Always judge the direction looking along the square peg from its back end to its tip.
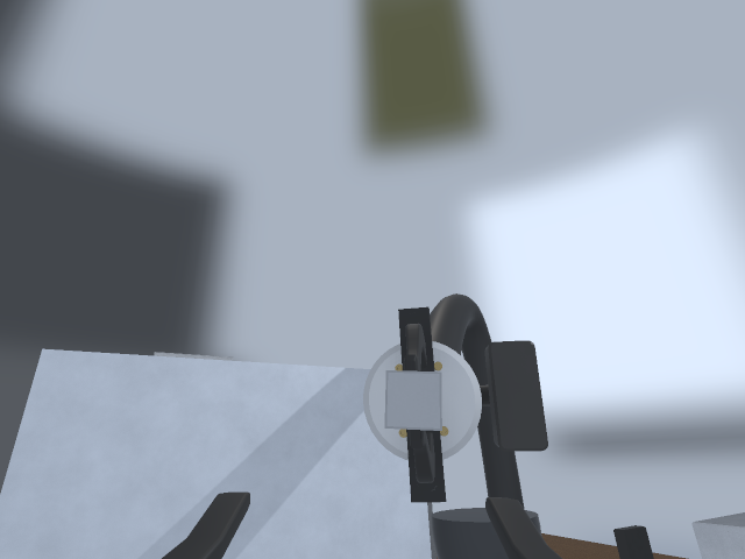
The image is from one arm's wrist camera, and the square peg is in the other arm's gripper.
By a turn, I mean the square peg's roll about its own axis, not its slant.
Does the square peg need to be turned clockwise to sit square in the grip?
yes

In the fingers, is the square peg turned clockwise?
no
